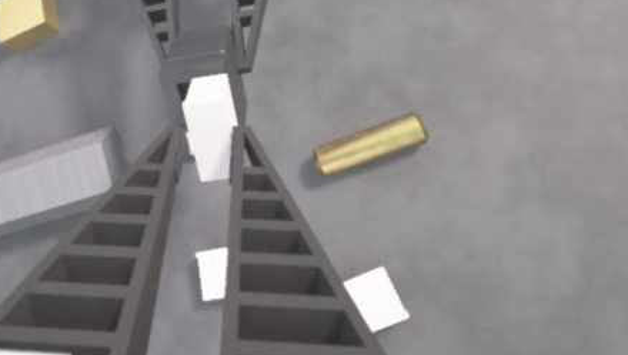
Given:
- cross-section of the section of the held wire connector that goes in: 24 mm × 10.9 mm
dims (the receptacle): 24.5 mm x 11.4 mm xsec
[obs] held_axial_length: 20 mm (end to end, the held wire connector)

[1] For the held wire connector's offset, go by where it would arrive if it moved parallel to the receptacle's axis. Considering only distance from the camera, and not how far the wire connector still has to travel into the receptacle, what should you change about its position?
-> Move it farther from the camera
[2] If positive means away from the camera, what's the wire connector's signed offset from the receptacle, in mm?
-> -4 mm
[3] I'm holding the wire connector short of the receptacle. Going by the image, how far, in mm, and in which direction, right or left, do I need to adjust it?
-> 5 mm, left
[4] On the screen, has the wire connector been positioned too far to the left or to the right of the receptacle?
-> It has been positioned too far to the right.
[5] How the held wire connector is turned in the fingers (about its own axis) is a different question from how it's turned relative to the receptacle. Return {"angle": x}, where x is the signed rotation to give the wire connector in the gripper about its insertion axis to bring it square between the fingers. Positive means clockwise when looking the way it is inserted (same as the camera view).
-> {"angle": 11}
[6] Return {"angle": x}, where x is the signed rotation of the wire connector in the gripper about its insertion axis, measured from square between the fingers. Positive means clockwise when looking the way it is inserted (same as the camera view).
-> {"angle": -11}
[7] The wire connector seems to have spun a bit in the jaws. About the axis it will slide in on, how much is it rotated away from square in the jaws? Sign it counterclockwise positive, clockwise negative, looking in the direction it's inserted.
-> 11°
